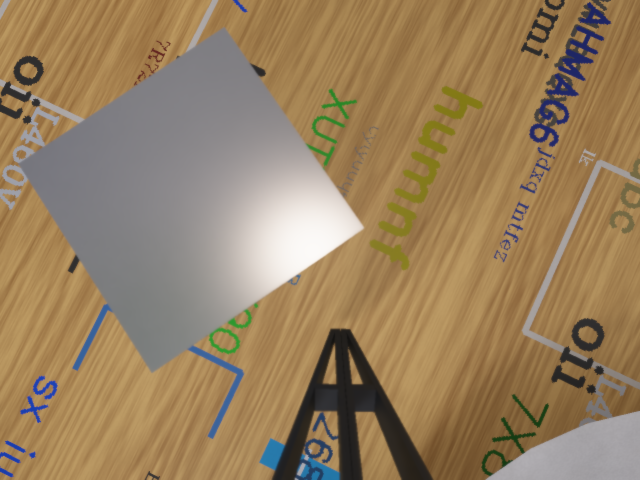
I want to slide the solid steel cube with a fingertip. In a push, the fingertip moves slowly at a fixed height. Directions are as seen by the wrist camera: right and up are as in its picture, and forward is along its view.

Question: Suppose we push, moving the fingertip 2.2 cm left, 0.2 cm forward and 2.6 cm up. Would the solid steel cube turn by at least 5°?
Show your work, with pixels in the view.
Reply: The push goes from (340, 333) to (280, 259).
In the view, it goes mostly up.
The center of mass is at (226, 212). Projected to the push's height, it's at (244, 220).
The push's line passes through the center of mass.
Pushing up, through the center of mass, slides it with almost no turn.
Answer: No

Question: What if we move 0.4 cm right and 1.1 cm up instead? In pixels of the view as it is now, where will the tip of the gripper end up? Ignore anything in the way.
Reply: (350, 302)
